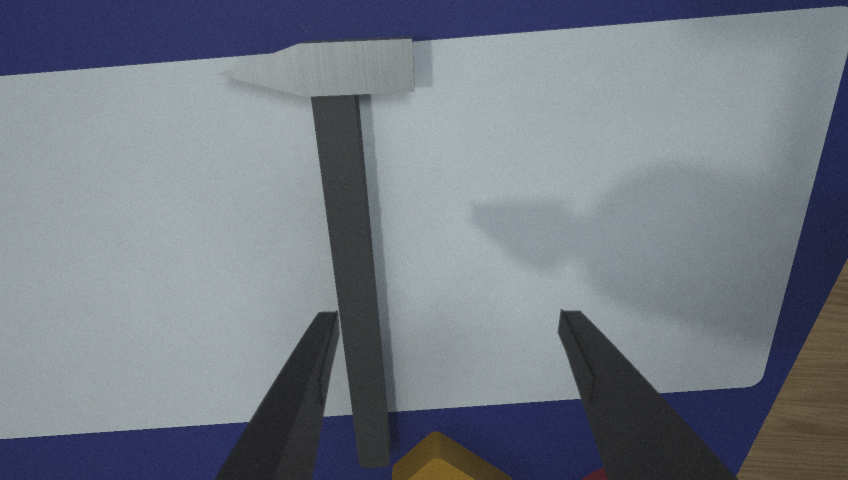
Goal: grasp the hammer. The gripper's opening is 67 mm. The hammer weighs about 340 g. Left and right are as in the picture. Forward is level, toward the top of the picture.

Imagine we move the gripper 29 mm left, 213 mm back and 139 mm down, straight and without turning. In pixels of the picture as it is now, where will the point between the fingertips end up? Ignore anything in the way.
(392, 458)

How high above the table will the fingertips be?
-4 mm

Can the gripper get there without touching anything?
No.
